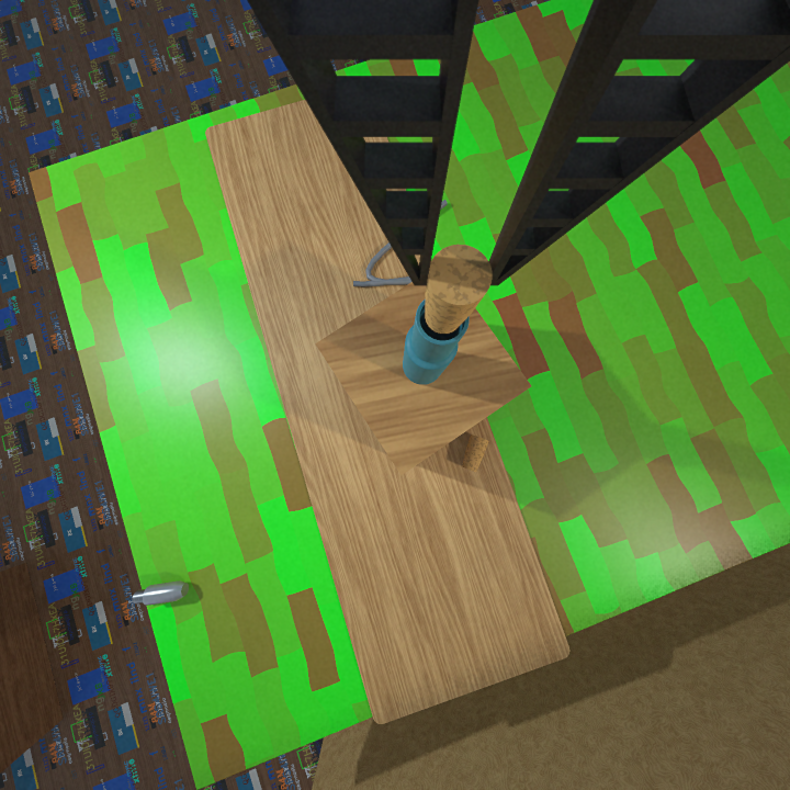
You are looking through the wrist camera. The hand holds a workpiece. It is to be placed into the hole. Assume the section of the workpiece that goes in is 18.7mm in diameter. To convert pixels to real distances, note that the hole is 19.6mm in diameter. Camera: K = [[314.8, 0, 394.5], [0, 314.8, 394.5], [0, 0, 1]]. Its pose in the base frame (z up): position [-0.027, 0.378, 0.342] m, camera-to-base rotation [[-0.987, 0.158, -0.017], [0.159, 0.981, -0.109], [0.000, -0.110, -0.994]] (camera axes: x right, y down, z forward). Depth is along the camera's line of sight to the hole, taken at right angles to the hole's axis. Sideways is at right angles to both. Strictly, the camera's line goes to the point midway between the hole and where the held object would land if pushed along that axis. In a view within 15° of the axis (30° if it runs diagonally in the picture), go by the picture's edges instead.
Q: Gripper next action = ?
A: It's lined up and straight, so slide it straight in.

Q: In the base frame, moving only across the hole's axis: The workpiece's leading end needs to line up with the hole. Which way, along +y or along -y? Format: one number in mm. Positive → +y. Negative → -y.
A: 0.1

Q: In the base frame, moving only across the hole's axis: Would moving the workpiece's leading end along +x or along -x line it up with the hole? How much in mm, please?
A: +x, 0.1 mm

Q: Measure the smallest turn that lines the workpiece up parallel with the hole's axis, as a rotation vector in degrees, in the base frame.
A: [0, 0, 0]

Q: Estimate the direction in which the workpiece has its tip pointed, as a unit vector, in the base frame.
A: [-0.01, 0.01, -1.00]

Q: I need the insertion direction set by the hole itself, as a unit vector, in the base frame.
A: [0.00, 0.00, -1.00]

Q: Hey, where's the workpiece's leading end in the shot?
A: (443, 315)

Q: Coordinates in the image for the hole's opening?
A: (442, 318)

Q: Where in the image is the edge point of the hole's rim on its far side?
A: (451, 298)

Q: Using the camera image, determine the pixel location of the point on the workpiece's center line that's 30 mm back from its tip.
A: (457, 281)

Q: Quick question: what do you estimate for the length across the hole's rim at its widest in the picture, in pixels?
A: 46 px

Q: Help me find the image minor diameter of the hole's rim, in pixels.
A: 44 px

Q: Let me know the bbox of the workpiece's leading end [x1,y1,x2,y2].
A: [425, 298, 462, 333]

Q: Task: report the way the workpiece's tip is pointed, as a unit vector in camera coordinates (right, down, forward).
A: [0.01, 0.12, 0.99]

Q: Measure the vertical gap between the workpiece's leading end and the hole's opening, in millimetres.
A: 2.7 mm

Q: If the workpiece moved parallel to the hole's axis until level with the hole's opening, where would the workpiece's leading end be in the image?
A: (442, 318)

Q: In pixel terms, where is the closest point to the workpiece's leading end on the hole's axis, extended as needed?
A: (443, 316)

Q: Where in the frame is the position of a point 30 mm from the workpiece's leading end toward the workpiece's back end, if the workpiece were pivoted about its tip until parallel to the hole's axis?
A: (457, 282)
